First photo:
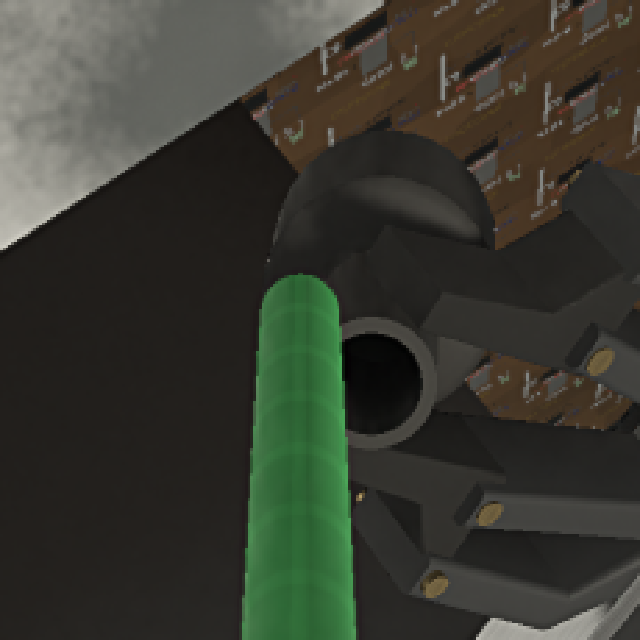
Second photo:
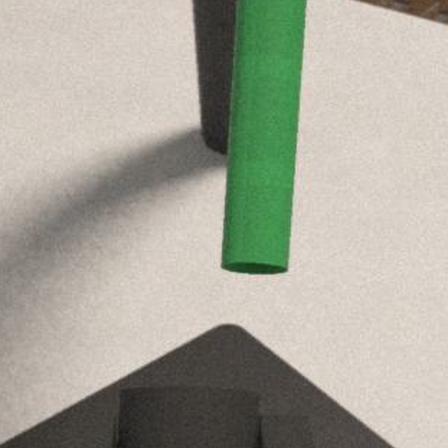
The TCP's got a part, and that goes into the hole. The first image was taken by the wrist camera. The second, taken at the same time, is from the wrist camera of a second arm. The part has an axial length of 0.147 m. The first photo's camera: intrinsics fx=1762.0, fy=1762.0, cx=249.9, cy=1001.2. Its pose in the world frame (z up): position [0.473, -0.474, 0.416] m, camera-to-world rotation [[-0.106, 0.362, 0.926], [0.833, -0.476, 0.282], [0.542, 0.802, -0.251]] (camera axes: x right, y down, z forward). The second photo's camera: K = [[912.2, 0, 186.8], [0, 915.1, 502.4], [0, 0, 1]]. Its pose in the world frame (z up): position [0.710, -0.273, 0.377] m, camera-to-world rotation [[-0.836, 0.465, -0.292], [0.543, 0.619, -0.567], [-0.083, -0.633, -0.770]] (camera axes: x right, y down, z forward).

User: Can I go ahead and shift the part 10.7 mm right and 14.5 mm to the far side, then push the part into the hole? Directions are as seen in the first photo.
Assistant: No. Tilt the part's back end 4° left, pivoting on its tip. Then make that move, and push it straight in.
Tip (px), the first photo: (299, 315)
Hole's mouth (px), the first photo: (370, 384)
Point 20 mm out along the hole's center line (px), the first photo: (365, 439)
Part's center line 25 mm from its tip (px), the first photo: (299, 386)
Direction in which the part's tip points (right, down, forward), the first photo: [0.02, -0.63, 0.78]
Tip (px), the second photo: (254, 268)
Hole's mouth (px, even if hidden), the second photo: (189, 393)
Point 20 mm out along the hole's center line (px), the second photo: (193, 239)
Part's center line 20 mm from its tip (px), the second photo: (263, 128)
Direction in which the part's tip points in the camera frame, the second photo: [-0.06, 0.99, 0.08]
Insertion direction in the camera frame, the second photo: [-0.02, 1.00, 0.03]
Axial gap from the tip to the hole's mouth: 20.0 mm
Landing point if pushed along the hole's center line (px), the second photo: (250, 405)
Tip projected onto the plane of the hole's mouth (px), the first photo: (309, 266)

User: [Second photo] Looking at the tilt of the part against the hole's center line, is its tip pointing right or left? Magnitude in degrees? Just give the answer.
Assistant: Left, 2°

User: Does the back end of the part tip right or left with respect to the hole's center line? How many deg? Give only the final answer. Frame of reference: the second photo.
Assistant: Right, 2°
